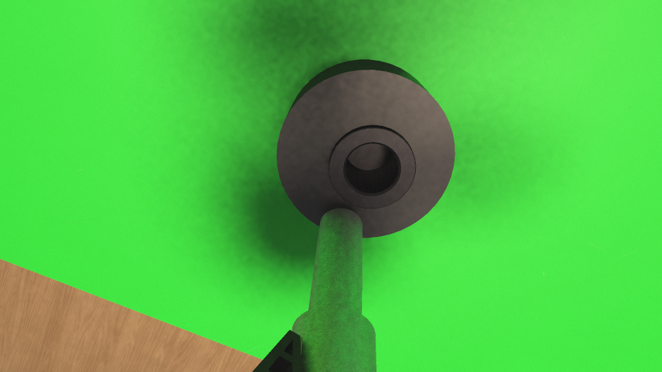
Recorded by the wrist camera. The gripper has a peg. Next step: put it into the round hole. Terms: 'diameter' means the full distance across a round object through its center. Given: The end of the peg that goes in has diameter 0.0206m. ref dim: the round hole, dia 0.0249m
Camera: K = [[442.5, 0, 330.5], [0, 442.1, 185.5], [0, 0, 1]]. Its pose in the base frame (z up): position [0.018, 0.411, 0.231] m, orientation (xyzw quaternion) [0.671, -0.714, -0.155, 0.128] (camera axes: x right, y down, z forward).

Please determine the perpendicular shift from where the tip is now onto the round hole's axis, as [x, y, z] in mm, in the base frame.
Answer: [26.7, -16.0, 0.0]
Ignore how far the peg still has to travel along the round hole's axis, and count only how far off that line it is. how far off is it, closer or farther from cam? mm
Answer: farther, 26.5 mm
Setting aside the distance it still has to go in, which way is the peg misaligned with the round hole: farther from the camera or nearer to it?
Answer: Farther
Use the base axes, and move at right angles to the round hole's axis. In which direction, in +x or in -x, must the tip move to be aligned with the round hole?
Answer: +x
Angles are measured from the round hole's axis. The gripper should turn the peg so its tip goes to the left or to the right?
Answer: So the tip goes to the left.
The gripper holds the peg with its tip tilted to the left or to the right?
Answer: The tip is tilted to the right.
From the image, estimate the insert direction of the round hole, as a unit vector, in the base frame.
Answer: [0.00, 0.00, -1.00]
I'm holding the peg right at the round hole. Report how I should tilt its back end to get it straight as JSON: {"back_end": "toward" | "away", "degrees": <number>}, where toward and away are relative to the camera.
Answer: {"back_end": "toward", "degrees": 9}
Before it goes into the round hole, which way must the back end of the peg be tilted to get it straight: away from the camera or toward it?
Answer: The back end must be tilted 9° toward the camera.
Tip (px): (341,225)
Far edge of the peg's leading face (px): (342,241)
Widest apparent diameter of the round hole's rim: 54 px
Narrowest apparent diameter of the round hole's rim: 49 px
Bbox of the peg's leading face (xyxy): [320, 208, 362, 241]
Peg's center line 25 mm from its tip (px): (338,260)
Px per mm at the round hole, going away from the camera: 2.0
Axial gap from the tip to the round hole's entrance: 3.4 mm
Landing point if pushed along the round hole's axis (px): (341,222)
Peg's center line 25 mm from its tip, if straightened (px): (340,253)
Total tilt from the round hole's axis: 10°
